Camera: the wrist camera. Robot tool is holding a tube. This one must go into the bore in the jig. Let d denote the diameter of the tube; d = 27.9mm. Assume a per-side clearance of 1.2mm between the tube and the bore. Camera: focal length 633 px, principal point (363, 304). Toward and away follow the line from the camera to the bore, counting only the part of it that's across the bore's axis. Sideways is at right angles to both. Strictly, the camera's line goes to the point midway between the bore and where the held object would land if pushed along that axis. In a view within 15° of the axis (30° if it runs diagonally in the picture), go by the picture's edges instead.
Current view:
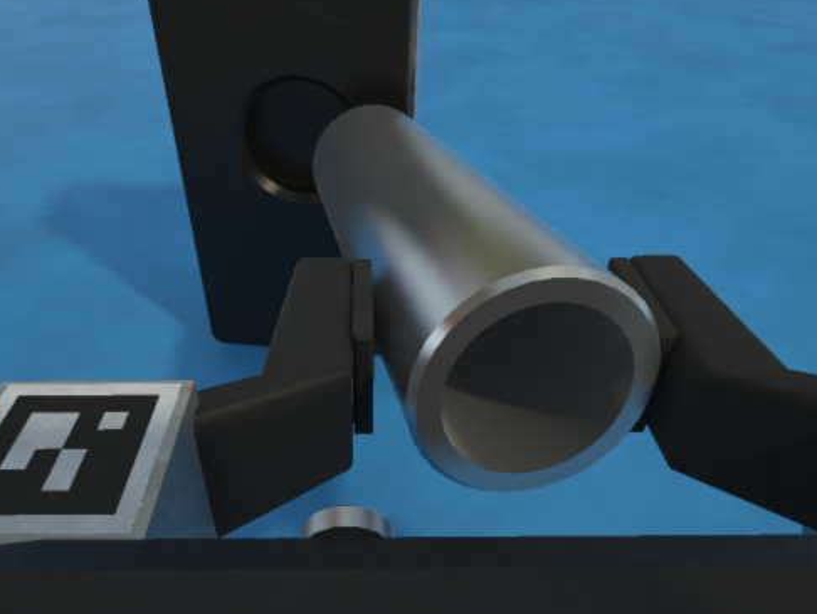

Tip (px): (371, 165)
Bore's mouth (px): (299, 143)
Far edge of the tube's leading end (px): (351, 219)
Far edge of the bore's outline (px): (281, 191)
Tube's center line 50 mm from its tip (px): (425, 239)
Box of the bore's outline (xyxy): [242, 83, 357, 196]
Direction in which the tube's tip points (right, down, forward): [-0.17, -0.44, 0.88]
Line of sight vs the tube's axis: 18 degrees
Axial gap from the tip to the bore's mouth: 13.0 mm
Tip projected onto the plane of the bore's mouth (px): (377, 144)

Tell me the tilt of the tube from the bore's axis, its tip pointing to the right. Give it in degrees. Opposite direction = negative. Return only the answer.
-12

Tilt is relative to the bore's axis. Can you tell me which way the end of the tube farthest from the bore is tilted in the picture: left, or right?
Right

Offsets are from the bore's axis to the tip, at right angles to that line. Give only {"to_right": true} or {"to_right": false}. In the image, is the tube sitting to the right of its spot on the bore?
{"to_right": true}

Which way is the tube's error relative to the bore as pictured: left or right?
Right

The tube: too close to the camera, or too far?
Too close

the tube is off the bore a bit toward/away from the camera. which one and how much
toward, 8.4 mm

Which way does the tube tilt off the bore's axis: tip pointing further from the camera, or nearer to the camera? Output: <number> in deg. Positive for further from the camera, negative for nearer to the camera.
16

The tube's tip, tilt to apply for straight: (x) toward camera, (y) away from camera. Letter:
x
